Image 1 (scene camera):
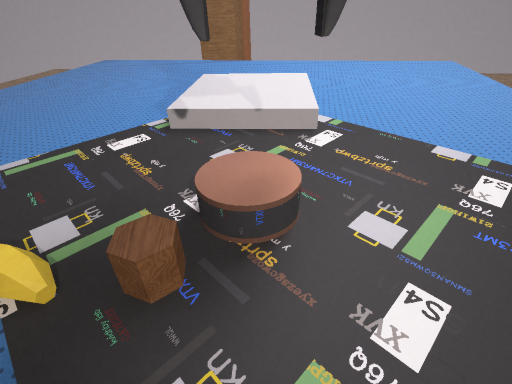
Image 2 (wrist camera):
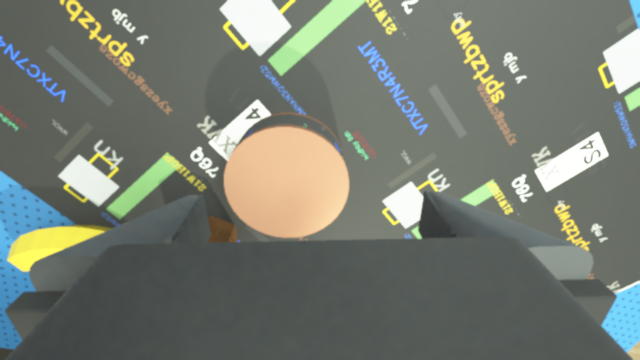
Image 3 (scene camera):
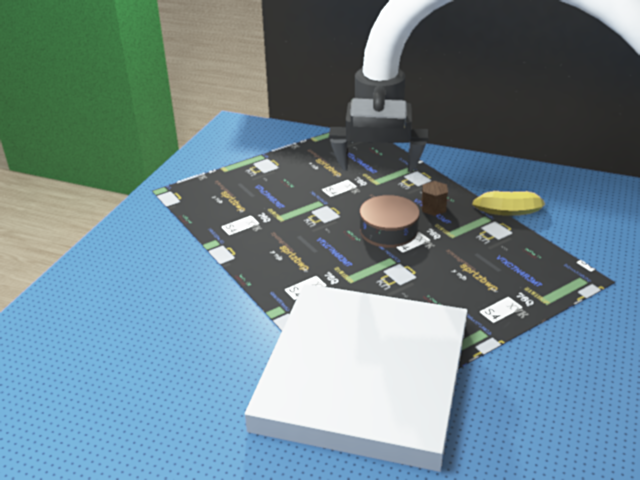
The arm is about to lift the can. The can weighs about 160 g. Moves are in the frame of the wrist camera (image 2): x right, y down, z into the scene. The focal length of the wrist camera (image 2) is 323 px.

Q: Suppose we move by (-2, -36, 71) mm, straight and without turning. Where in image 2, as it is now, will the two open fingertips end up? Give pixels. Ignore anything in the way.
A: (246, 142) and (380, 140)

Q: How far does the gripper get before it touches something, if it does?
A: All the way
